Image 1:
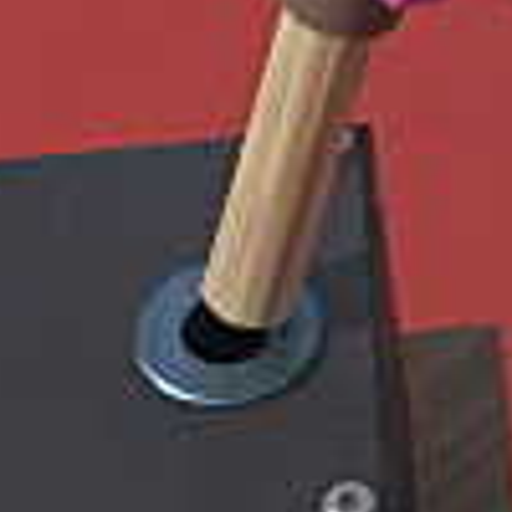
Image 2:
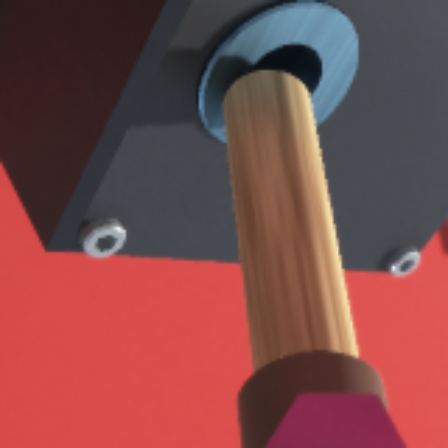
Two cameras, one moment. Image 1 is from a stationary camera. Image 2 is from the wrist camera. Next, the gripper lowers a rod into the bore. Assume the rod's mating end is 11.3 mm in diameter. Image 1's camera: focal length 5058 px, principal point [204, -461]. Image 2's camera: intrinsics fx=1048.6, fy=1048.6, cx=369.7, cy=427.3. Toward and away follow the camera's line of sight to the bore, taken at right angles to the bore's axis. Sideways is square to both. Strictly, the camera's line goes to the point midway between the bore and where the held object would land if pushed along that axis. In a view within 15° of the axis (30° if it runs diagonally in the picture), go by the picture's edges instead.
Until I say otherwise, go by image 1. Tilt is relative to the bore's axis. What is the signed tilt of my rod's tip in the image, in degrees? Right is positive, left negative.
-20°

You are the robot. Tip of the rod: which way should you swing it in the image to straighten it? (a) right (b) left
a
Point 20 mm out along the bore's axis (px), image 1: [209, 215]
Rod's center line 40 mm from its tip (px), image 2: [302, 341]
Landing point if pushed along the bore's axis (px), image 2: [260, 92]
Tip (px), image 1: [245, 304]
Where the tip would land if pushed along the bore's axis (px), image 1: [247, 313]
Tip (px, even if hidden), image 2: [266, 100]

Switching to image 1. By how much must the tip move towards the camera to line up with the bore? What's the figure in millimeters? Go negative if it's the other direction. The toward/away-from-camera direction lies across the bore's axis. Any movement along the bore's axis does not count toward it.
1.8

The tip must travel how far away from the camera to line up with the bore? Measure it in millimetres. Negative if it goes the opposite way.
-1.8

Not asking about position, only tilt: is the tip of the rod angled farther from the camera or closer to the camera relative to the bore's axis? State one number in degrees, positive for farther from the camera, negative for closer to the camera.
-5

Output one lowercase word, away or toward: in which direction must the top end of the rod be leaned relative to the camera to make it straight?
toward
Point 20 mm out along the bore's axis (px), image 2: [355, 187]
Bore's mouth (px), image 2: [282, 82]
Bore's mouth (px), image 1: [228, 328]

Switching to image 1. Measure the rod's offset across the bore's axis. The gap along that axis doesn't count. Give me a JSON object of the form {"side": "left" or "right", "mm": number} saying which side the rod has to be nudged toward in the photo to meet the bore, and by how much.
{"side": "left", "mm": 2.6}

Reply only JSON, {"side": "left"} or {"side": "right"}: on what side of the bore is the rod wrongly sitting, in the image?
{"side": "right"}
